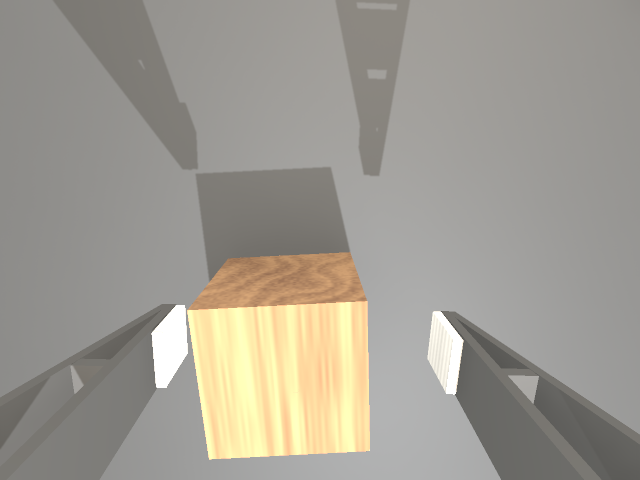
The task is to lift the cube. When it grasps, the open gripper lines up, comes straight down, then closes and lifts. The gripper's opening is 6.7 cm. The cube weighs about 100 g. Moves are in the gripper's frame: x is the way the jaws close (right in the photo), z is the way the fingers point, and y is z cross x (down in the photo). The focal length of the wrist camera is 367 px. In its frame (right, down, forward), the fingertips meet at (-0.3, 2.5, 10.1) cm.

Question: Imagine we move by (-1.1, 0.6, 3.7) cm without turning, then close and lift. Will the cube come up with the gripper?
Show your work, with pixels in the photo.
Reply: Open fingertips: (191, 294) and (369, 299)
Their height above the table: 3.1 cm
Way in: clear.
The fingers overlap it by 2.5 cm from their tips.
Width at the pads: 5.6 cm
Once gripped, the pads press on it head-on.
Weight: about 100 g
Center of mass: (289, 341), 2.3 cm horizontally from the middle of where it's gripped
The pads can hold that.
Answer: Yes

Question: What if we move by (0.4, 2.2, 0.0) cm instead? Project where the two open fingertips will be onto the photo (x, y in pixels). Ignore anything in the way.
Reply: (204, 397) and (434, 402)

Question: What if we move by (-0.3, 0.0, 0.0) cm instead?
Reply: (176, 328) and (418, 334)

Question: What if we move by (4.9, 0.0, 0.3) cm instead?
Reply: (365, 328) and (595, 334)

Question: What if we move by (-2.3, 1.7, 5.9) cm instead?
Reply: (181, 298) and (333, 302)

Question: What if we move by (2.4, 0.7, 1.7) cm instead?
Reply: (278, 326) and (482, 331)

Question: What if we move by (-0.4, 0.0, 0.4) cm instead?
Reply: (176, 322) and (411, 328)

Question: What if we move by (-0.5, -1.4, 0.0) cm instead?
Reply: (164, 281) and (415, 288)
